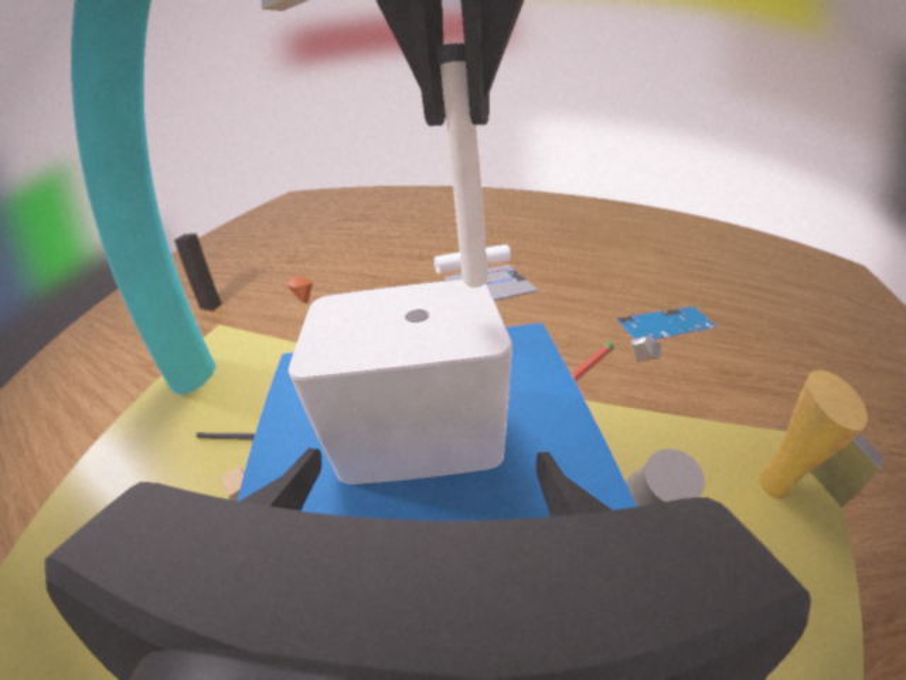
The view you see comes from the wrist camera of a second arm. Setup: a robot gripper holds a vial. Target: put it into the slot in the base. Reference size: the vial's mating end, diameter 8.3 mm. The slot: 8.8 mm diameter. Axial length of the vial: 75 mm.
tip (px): (476, 287)
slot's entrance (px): (417, 315)
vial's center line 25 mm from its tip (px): (469, 210)
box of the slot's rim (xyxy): [404, 308, 430, 323]
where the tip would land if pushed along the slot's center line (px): (476, 311)
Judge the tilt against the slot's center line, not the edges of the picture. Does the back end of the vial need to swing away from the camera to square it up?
No
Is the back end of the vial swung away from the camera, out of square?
Yes
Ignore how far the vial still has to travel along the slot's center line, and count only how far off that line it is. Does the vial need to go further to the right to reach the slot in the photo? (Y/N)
N
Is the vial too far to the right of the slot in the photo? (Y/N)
Y
